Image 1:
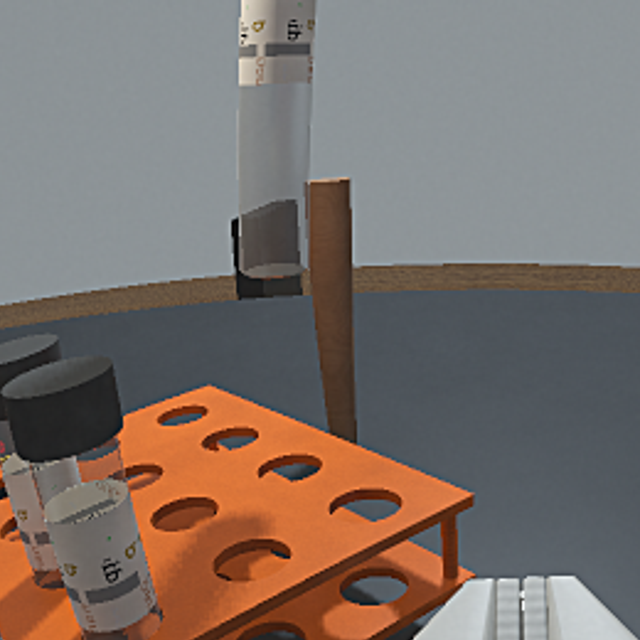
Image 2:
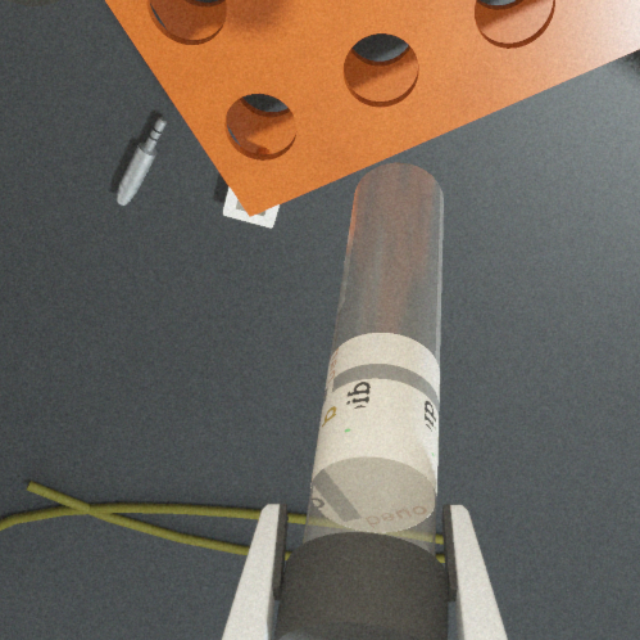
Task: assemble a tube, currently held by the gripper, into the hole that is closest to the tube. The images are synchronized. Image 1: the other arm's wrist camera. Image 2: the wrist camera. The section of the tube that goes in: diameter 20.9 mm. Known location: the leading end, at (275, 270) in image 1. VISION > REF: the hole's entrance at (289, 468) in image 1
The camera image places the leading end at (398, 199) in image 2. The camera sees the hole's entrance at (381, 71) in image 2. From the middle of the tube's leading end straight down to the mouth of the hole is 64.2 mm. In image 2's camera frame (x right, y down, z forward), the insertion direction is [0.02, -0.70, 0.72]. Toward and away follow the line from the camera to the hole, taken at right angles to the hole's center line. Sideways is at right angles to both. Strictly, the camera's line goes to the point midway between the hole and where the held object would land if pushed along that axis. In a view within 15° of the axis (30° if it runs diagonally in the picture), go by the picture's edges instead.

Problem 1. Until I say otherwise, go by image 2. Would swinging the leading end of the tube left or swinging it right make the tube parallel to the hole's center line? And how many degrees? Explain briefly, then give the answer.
Leading end at (398, 199)
50 mm back along its center line: (386, 347)
If it were straight, that would be at (405, 340)
The difference has a component of 20.0 px left
At about 5.18 px/mm, that's 20.0 / 5.18 = 3.9 mm
Its rear end leans asin(3.9 / 50) = 4° that way, so its leading end points right
=> left, 4 deg
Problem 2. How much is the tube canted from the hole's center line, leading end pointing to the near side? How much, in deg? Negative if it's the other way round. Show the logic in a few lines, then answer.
If it were straight, the tube would be seen about 32° from end-on
It's seen about 34° from end-on
Its rear end leans 34 - 32 = 2° to the far side, so its leading end points to the near side
=> 2
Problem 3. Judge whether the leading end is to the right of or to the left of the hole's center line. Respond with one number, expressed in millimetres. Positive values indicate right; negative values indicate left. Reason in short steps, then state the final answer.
Leading end at (398, 199), hole at (381, 71)
Gap along the axis ≈ 64.2 mm
Pushed straight in, it lands at (392, 78)
Its miss has a component of 11.7 px right
Scale that way ≈ 3.48 px/mm
Offset = 11.7 / 3.48 = 3.4 mm
=> 3.4
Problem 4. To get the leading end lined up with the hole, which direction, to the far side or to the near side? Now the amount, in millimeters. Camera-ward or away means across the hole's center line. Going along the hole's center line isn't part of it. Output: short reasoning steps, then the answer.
Image 2: leading end at (398, 199), hole at (381, 71)
Image 1: leading end at (275, 270), hole at (289, 468)
Let g be the gap along the axis, d the offset away from image 2's camera, and s the offset to the right in image 2
s ≈ 3.4 mm
In image 2 it looks 28.3 mm out along the axis: 0.41 g + 0.91 d - 0.01 s = 28.3
In image 1 it looks 60.2 mm out along the axis: 0.91 g + 0.06 d + 0.4 s = 60.2
Solving: g = 64.5 mm, d = 2.1 mm
=> near side, 2.1 mm
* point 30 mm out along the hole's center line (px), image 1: (279, 381)
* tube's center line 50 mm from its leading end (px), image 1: (274, 106)
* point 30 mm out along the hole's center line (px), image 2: (382, 121)
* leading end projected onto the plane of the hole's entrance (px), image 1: (294, 462)
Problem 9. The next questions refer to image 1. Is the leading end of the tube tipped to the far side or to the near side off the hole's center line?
far side
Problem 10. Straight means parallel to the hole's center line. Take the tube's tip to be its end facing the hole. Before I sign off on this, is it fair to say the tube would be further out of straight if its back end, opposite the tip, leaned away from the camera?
No
